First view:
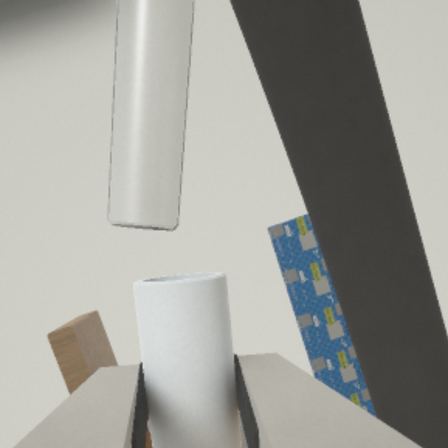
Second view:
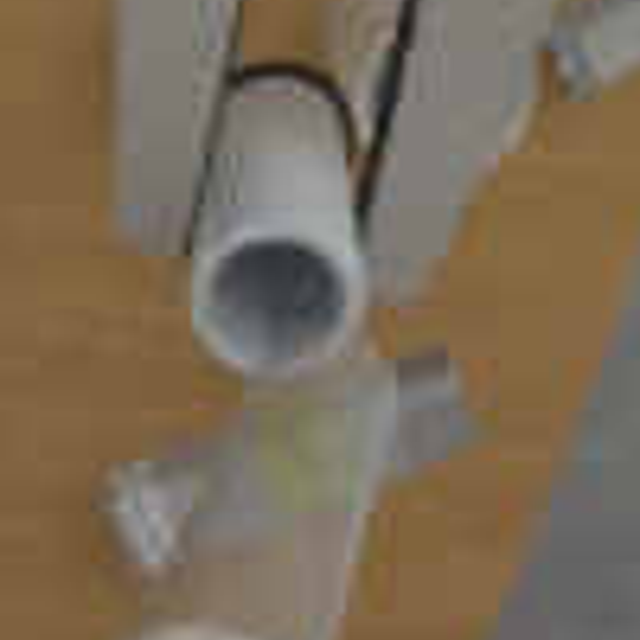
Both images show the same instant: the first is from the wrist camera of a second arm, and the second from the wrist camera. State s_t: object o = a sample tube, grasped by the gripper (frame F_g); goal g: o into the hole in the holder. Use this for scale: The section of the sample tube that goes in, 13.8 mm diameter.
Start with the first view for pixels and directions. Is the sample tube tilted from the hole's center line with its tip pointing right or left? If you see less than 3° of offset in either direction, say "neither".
Left

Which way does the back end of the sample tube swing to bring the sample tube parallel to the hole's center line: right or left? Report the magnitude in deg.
10° left

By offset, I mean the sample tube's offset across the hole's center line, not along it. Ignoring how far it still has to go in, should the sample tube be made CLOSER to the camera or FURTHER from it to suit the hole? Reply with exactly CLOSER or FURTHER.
CLOSER

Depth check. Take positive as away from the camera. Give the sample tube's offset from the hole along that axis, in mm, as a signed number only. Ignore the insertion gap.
+3.5

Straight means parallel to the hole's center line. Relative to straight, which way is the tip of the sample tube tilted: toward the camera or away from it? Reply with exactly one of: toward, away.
away

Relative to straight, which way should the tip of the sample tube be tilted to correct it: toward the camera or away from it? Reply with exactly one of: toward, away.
toward

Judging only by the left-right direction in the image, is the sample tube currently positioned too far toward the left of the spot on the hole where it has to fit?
Yes

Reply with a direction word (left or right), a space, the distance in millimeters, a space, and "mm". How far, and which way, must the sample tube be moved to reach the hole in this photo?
right 6.0 mm
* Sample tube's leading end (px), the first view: (142, 227)
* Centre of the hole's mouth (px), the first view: (179, 277)
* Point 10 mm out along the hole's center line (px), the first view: (174, 223)
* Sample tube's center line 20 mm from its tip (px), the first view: (149, 117)
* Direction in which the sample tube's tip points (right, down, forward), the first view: [-0.09, 0.96, 0.25]
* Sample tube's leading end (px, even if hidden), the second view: (326, 388)
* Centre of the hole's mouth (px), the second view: (275, 302)
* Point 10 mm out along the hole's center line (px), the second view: (274, 346)
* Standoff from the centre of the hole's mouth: 9.9 mm
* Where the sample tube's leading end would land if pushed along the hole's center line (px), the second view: (324, 342)
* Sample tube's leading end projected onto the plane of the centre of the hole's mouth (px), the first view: (148, 279)

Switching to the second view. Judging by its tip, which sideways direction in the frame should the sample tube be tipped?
Left

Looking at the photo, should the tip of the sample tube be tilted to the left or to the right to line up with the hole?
To the left.
